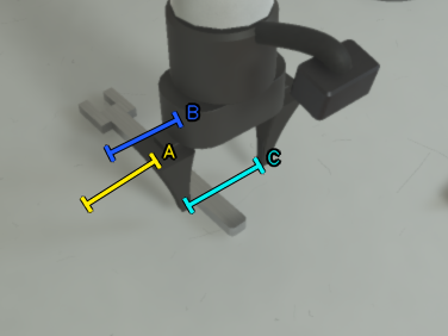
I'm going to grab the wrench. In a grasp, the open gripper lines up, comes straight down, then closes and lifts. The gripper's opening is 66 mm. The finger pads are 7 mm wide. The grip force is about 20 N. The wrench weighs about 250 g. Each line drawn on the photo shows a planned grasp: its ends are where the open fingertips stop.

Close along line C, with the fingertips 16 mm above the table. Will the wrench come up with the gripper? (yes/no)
no
